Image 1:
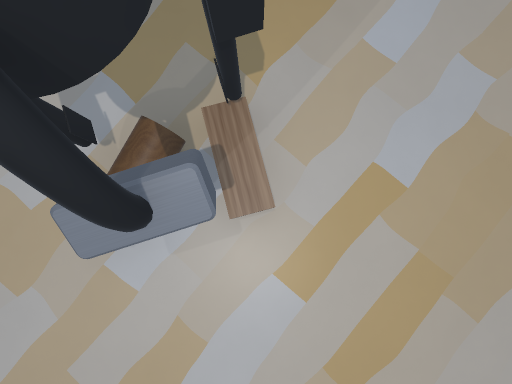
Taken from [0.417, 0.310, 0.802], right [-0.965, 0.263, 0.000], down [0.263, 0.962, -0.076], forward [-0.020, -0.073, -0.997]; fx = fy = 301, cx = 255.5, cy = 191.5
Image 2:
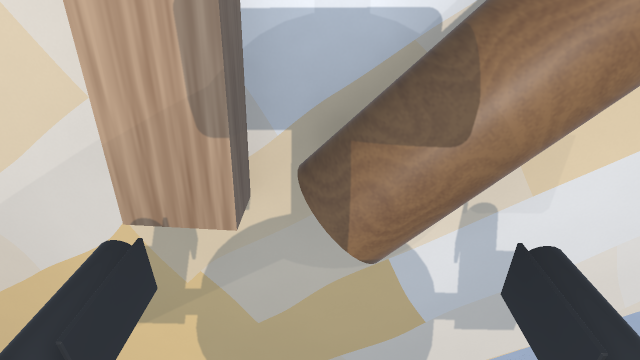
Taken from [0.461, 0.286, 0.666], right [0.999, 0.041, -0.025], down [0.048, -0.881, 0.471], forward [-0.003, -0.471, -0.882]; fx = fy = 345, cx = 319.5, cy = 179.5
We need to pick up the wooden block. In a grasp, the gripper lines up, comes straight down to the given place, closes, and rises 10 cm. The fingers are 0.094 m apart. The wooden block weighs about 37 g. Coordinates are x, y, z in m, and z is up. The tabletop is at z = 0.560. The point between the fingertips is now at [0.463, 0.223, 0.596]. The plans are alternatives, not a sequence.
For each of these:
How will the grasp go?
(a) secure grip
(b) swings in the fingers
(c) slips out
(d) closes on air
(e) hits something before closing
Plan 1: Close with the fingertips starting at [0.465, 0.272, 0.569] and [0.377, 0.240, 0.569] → a
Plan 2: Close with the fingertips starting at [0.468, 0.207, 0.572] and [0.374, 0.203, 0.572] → d
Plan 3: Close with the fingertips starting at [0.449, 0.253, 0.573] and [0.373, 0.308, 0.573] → e
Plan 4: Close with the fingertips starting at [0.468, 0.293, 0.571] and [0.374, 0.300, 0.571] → a
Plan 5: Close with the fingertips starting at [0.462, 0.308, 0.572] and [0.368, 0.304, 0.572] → a
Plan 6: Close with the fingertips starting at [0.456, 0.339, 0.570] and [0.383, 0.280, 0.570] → c
